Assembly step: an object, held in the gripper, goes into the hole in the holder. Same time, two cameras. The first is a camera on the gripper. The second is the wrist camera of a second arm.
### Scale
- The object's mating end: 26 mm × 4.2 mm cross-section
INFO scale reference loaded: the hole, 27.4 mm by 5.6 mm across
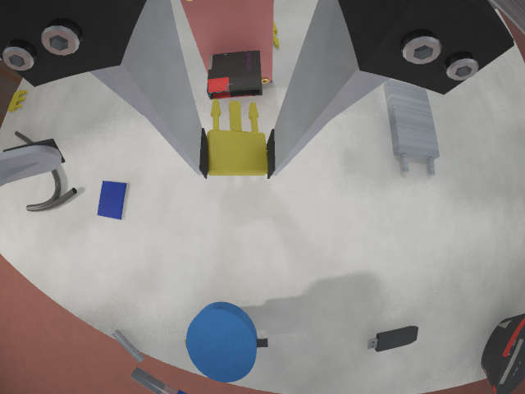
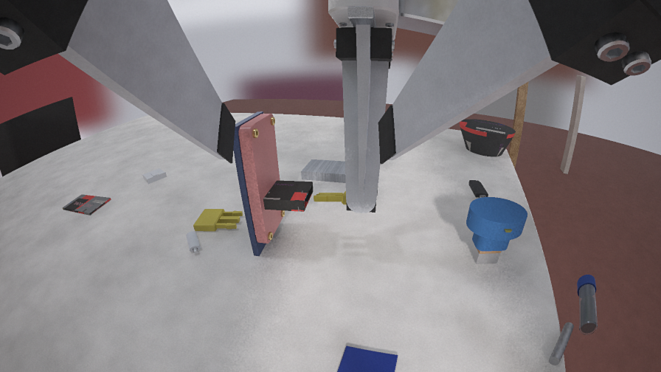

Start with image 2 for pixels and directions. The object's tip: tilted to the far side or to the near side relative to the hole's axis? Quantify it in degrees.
1.8° to the near side
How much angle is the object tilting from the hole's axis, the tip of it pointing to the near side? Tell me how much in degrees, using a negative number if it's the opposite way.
1.8
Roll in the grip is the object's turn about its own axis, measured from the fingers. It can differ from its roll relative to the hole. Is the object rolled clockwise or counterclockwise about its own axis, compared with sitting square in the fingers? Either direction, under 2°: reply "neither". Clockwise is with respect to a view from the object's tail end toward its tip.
clockwise
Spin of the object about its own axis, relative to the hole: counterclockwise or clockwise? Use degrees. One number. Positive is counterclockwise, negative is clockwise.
-22.4
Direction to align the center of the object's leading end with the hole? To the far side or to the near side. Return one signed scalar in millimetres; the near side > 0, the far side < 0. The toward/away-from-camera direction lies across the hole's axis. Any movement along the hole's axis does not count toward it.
-0.3
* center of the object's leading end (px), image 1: (234, 102)
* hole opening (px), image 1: (235, 93)
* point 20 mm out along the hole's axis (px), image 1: (235, 125)
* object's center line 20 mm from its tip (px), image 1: (236, 135)
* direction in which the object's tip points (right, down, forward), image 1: [-0.09, -0.98, 0.16]
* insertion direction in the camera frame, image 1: [-0.05, -0.99, 0.15]
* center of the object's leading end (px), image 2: (316, 196)
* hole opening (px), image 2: (308, 195)
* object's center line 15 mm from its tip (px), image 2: (337, 197)
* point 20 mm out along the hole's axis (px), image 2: (336, 197)
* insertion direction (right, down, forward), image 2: [-0.99, -0.04, 0.13]
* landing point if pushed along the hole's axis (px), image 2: (308, 196)
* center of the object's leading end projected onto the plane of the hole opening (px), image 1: (234, 94)
